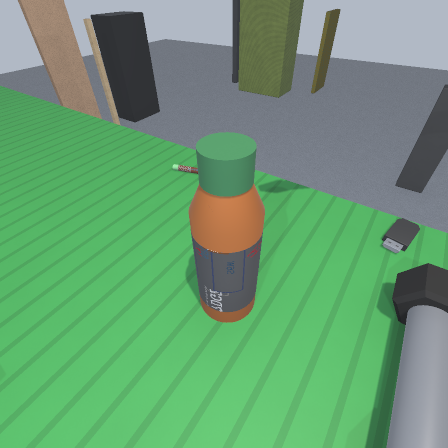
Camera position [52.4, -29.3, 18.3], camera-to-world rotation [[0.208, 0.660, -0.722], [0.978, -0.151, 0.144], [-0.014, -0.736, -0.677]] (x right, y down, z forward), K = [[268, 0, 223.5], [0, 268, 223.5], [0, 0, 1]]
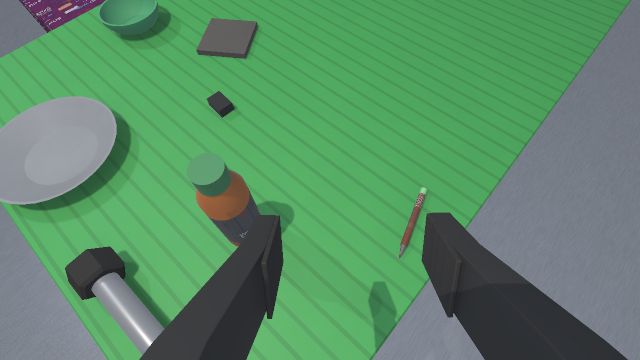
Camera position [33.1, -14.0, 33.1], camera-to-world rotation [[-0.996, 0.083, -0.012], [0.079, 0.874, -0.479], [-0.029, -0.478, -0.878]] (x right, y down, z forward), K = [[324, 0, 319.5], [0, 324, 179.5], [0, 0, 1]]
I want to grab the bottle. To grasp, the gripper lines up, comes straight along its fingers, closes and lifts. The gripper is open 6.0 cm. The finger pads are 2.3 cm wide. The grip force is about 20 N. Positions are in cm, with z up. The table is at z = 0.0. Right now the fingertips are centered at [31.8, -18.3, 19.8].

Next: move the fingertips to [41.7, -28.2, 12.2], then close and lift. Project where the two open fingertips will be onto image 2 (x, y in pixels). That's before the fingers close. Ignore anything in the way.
[163, 158] and [240, 157]

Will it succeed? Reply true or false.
true

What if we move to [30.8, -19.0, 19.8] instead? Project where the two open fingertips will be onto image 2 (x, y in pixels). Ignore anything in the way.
[303, 222] and [441, 220]

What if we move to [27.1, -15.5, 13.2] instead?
[379, 317] and [487, 317]

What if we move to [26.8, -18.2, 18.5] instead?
[393, 241] and [525, 240]

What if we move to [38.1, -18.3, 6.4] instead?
[223, 300] and [299, 299]

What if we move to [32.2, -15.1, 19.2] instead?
[273, 324] and [427, 323]

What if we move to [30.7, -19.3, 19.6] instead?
[306, 218] and [442, 216]

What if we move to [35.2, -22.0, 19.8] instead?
[208, 171] and [334, 169]

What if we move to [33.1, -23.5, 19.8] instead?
[252, 142] and [372, 140]
